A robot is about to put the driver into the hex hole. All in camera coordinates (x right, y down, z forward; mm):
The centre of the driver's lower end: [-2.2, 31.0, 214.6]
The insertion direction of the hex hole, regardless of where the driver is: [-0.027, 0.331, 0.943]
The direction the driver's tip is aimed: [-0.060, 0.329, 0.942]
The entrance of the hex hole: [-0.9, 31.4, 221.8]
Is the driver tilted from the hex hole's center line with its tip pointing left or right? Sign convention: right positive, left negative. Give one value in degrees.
-2
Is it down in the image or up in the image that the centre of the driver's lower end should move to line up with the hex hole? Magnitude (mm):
up, 2.0 mm
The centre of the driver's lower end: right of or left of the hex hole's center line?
left
